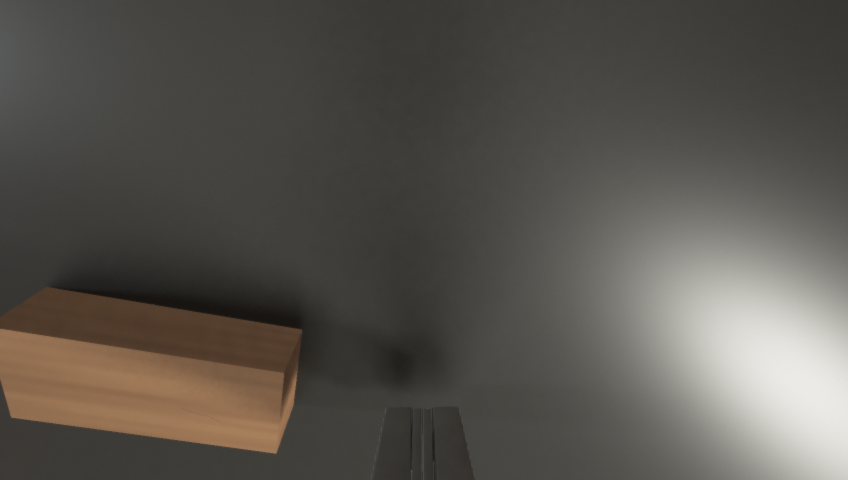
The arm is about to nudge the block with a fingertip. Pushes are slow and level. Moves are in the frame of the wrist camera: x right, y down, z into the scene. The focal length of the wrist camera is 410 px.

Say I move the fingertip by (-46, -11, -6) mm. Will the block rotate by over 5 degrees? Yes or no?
No

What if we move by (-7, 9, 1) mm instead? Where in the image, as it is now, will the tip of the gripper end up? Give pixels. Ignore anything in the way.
(396, 459)

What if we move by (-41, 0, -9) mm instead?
(247, 441)
